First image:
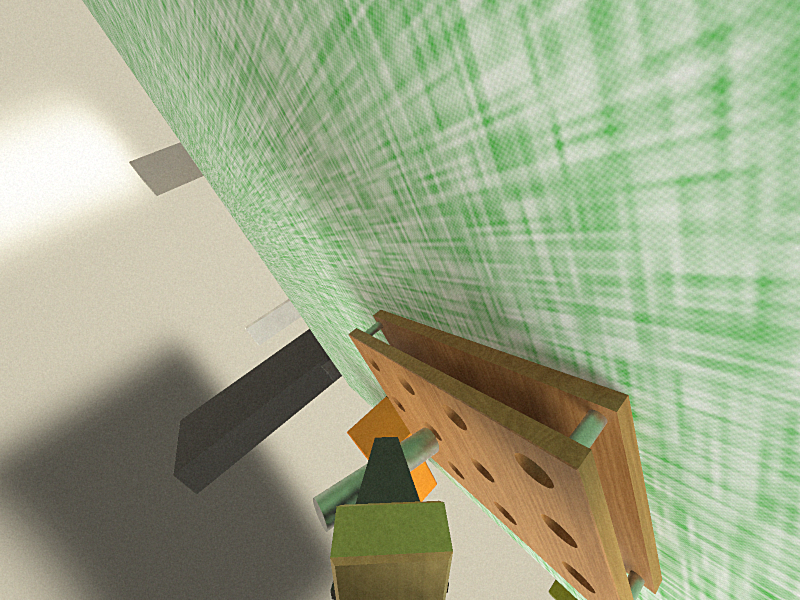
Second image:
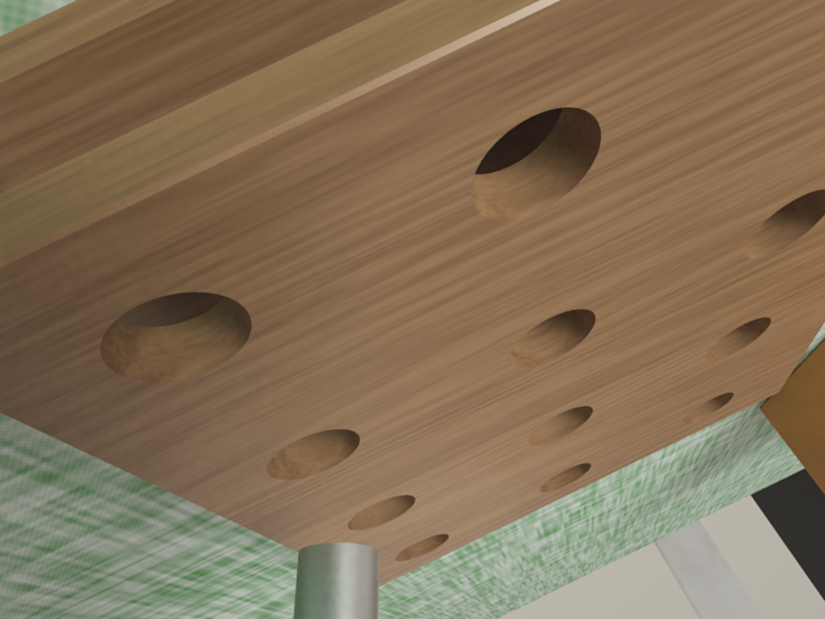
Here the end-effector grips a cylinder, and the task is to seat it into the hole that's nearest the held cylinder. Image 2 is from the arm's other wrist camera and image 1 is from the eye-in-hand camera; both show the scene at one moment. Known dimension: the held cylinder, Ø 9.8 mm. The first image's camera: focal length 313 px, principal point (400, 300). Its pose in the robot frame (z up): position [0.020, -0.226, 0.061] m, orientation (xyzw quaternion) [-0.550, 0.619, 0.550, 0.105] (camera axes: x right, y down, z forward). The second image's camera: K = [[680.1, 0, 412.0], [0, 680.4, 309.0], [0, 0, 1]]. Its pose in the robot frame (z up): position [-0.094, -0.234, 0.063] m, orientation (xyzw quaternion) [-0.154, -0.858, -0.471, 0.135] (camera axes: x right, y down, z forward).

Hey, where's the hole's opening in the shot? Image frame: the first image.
(454, 417)

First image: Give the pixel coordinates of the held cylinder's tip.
(429, 440)

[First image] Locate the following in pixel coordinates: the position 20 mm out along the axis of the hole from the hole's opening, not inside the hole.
(417, 455)

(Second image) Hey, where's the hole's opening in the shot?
(314, 455)

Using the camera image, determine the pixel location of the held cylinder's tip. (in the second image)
(339, 553)

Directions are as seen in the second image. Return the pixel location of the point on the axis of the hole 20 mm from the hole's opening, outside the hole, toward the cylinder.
(366, 606)

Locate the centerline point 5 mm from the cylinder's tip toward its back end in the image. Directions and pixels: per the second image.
(337, 597)

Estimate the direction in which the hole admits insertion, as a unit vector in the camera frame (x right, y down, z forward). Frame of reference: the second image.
[-0.38, -0.77, 0.52]

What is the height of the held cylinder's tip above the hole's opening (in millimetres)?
13.1 mm

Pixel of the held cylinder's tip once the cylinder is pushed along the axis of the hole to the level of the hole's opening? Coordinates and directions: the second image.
(307, 458)

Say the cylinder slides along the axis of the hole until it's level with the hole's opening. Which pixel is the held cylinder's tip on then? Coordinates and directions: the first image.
(453, 415)

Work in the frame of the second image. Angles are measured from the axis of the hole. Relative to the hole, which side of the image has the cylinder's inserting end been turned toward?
Right

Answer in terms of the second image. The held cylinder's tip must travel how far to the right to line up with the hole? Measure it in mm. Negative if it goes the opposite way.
1.0

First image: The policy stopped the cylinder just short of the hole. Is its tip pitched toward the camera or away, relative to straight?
Its tip is pitched away from the camera.

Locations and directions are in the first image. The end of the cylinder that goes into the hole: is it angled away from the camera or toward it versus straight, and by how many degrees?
Away from the camera, 18.8°
